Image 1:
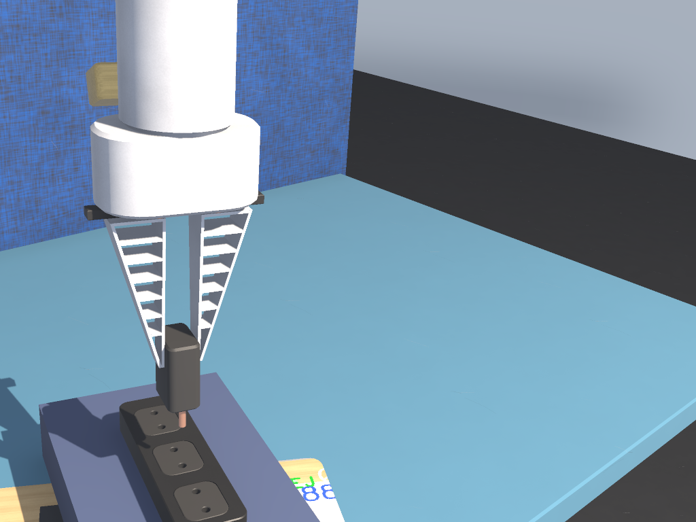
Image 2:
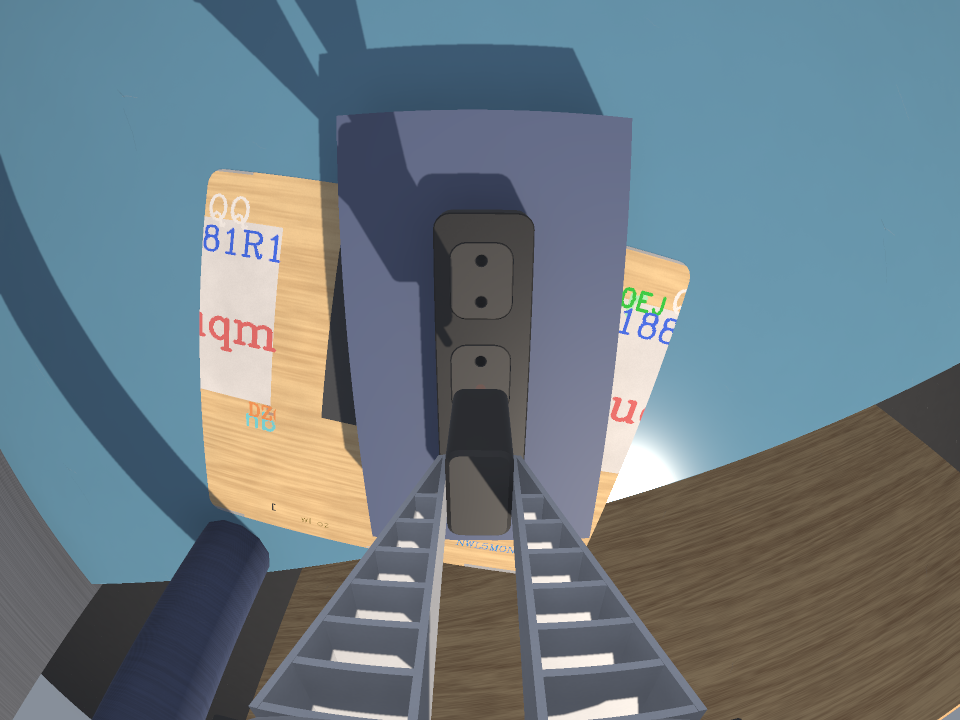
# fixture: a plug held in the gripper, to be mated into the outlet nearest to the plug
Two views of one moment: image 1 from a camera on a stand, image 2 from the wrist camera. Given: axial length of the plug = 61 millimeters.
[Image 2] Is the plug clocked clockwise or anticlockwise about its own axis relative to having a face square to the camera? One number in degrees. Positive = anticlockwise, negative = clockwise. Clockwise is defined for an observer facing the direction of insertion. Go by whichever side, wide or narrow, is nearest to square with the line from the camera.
0
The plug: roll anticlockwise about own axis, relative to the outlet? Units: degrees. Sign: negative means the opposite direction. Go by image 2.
0
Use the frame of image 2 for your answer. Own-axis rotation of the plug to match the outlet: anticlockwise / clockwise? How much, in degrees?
0°
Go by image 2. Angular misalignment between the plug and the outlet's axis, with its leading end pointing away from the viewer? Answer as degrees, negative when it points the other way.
0
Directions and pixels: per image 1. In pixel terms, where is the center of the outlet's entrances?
(177, 457)
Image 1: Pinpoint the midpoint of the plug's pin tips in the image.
(177, 418)
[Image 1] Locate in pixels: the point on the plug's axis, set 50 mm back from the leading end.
(177, 351)
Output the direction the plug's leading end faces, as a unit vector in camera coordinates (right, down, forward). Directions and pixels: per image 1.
[-0.07, 0.92, 0.39]
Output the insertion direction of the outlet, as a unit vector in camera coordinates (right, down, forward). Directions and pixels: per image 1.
[-0.07, 0.92, 0.39]
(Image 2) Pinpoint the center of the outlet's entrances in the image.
(480, 379)
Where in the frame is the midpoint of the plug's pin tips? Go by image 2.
(480, 408)
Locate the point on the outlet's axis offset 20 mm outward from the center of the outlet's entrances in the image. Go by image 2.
(480, 398)
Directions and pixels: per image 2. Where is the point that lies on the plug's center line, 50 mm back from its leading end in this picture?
(479, 477)
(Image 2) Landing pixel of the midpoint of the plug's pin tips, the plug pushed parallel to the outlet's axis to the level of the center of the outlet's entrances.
(480, 379)
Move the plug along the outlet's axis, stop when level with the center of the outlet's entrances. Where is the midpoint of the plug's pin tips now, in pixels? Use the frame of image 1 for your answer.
(178, 457)
